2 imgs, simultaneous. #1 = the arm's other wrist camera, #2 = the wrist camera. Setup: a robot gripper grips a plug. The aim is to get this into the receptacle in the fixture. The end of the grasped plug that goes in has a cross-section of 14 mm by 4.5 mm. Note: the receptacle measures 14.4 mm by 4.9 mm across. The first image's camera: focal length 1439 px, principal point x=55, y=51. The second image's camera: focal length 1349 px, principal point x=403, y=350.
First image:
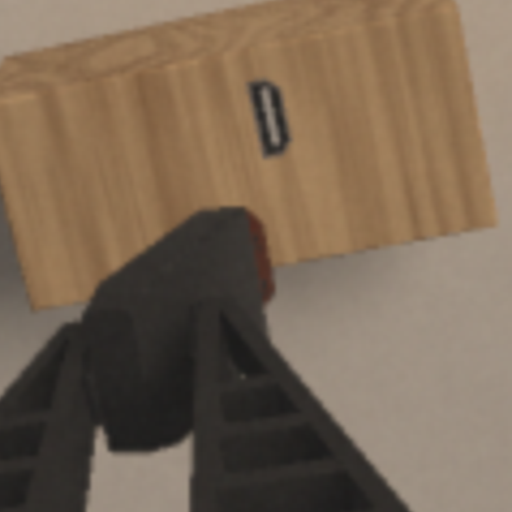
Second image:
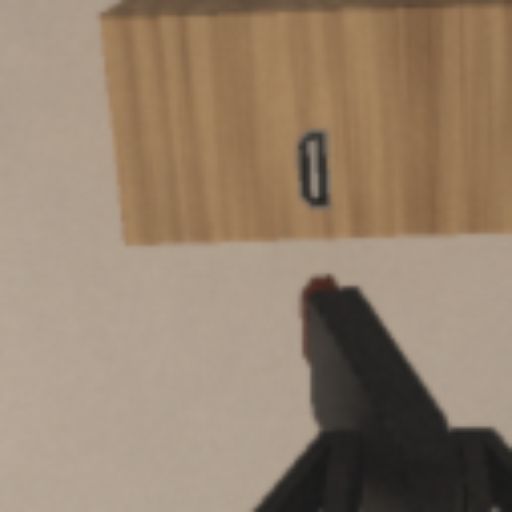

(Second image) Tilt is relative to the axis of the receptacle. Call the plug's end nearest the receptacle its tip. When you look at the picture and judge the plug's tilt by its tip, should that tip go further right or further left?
The tip should go further right.

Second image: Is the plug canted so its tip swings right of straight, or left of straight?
Left

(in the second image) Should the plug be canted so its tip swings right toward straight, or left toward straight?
Right

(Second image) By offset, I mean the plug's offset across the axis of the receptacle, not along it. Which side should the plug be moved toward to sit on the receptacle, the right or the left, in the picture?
left

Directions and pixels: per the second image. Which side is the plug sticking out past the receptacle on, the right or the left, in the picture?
right

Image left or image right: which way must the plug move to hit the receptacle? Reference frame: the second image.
Image left

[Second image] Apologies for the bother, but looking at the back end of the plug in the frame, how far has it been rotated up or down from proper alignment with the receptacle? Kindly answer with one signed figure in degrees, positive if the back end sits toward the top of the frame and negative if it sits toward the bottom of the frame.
-8°

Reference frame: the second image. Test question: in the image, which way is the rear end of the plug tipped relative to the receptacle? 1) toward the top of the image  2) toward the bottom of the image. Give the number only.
2

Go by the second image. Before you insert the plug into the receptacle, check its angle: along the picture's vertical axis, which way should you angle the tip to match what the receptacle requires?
Down

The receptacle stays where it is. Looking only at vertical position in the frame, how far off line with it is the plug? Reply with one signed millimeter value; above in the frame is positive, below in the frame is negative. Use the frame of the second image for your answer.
-3.6 mm
